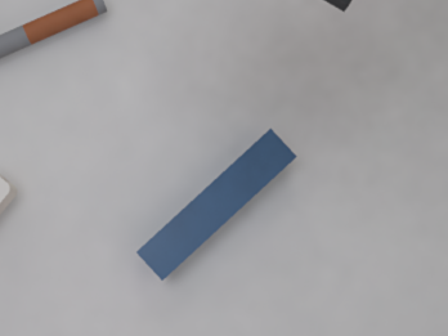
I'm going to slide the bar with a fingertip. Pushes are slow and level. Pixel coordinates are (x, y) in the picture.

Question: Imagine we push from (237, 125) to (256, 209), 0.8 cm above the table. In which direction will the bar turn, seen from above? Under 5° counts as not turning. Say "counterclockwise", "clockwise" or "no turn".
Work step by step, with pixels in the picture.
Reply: In the picture, it goes mostly down.
The center of mass is at (214, 205).
The push's line passes right of the center of mass.
Pushing down, right of the center of mass, turns it clockwise.
Answer: clockwise
